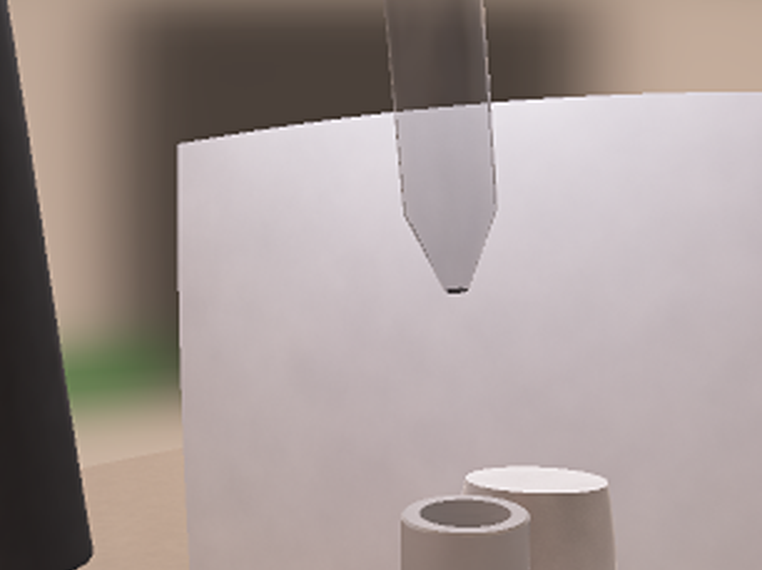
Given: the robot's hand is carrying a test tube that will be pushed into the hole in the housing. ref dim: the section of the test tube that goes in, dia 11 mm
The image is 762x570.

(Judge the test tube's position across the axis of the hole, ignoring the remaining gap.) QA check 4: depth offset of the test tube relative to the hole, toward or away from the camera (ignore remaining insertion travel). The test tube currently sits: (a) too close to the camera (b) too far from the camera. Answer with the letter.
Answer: a

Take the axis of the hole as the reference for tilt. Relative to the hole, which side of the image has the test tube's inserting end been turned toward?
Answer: Right

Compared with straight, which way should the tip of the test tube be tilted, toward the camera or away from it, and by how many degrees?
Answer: Toward the camera, 8°

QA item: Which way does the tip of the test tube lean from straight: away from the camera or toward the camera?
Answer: The tip leans 8° away from the camera.

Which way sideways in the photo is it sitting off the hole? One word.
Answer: left
